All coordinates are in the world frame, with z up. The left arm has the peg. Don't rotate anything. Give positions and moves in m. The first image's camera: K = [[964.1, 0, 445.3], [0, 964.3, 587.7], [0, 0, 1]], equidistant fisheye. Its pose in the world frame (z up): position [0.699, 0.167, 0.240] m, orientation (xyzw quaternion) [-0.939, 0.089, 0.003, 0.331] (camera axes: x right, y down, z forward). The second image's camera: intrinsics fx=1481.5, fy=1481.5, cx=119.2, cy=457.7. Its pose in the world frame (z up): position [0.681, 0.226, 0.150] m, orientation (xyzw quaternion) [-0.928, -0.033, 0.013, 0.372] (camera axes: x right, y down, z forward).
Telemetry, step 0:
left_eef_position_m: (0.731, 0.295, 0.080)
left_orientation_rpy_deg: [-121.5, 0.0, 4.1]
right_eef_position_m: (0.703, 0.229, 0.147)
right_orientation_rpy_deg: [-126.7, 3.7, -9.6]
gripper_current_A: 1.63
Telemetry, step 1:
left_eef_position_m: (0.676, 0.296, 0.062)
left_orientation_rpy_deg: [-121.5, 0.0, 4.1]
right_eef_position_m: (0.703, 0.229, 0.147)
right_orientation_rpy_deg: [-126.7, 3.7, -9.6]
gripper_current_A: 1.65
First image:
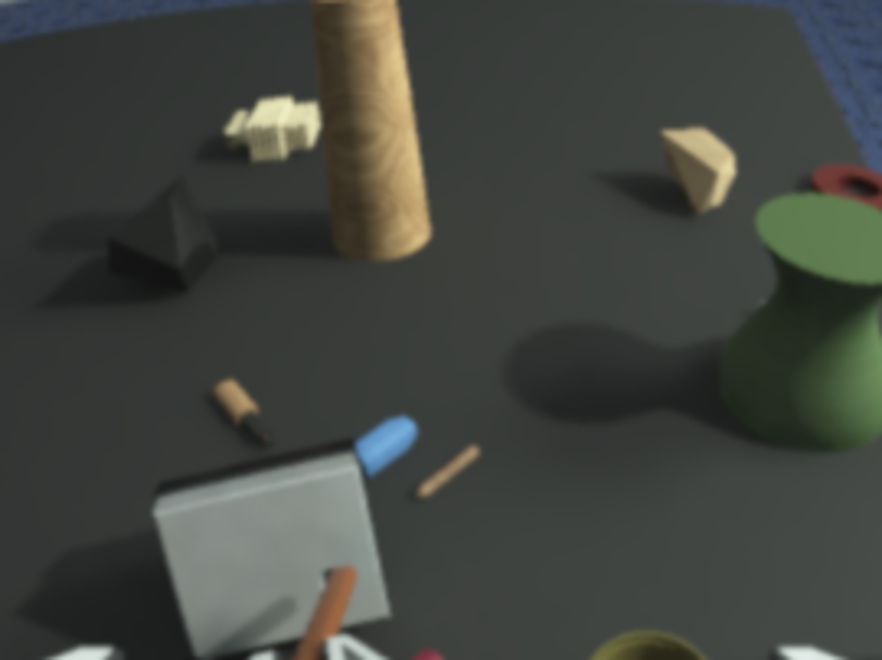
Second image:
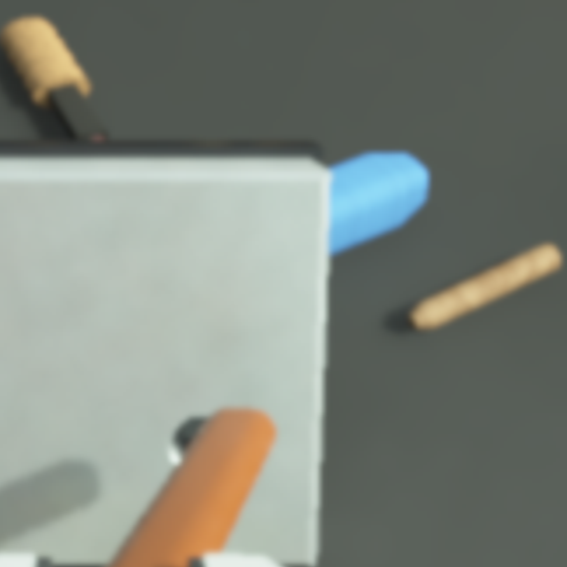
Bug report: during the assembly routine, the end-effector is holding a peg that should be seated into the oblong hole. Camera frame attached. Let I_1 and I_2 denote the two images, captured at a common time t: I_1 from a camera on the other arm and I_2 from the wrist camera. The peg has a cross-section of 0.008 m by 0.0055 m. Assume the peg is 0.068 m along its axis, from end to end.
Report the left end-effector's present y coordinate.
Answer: 0.296

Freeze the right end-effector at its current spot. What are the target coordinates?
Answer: (0.703, 0.229, 0.147)

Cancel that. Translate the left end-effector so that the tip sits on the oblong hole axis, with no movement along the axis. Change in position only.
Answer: (-0.002, -0.003, -0.004)

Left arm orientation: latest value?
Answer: [-121.5, 0.0, 4.1]
